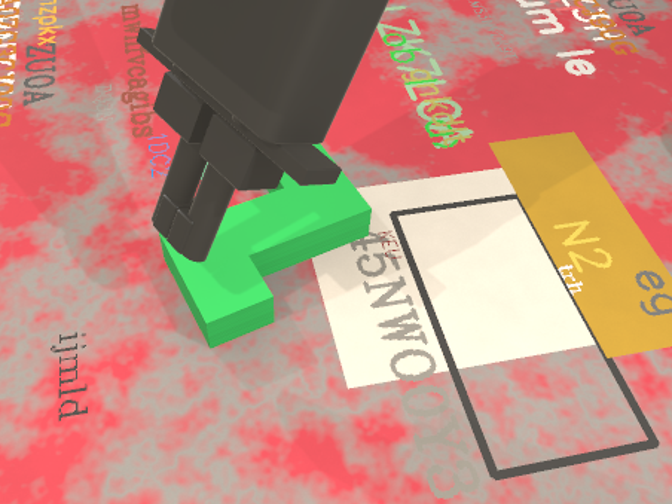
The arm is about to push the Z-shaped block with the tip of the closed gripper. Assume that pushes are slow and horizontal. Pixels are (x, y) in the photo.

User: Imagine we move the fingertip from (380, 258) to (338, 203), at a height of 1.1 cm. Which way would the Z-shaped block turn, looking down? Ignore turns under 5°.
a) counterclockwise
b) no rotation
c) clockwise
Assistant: a
